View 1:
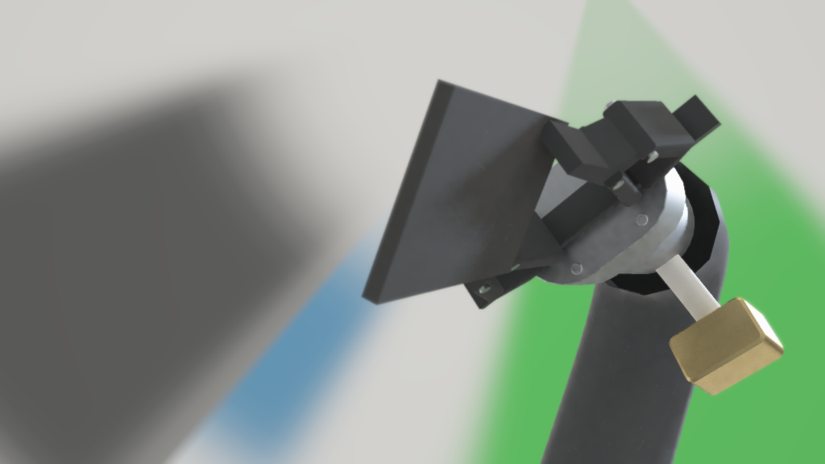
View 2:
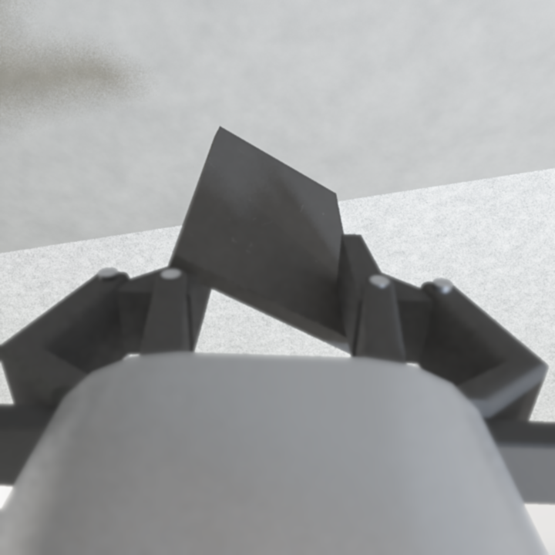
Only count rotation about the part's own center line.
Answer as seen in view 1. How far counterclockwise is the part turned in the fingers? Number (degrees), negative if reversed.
29
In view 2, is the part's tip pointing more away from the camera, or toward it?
away
